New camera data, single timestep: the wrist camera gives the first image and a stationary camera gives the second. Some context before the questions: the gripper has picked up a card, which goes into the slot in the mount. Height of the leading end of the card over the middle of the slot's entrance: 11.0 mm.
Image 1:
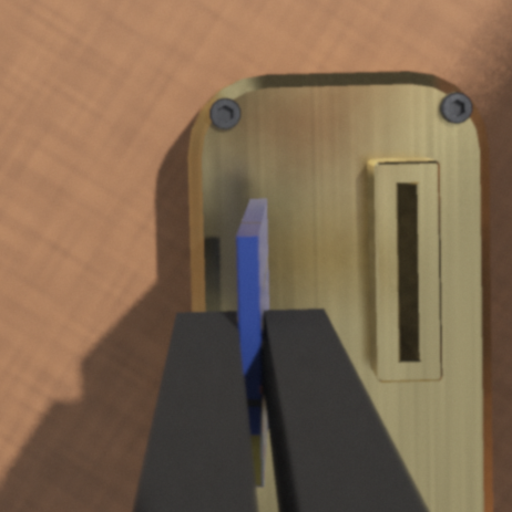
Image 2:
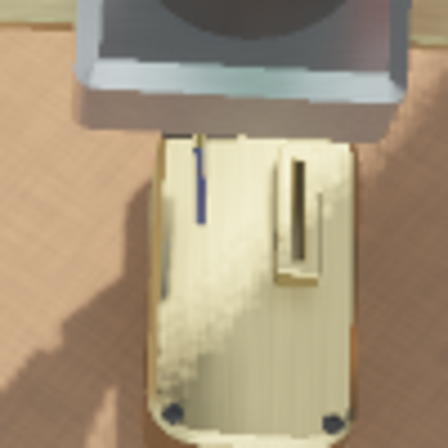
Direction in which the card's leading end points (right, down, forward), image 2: [0.15, 0.45, 0.88]
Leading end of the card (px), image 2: [202, 177]
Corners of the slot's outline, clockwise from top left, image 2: [293, 158], [306, 159], [304, 260], [291, 260]
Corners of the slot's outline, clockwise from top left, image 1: [397, 184], [417, 184], [420, 359], [400, 360]
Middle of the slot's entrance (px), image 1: [409, 272]
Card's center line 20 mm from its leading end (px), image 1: [254, 331]
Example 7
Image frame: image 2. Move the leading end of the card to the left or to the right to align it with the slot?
Right
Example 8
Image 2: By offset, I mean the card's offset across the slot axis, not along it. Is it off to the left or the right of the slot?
left
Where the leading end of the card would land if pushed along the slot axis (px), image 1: [255, 275]
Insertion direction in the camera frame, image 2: [0.05, 0.44, 0.90]
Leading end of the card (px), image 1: [260, 292]
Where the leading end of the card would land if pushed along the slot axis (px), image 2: [198, 203]
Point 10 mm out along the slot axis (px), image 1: [426, 287]
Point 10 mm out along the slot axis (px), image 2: [304, 186]
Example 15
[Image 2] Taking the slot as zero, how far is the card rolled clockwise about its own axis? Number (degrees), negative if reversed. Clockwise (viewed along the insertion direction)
0
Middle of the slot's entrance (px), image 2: [299, 209]
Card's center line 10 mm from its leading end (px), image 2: [202, 153]
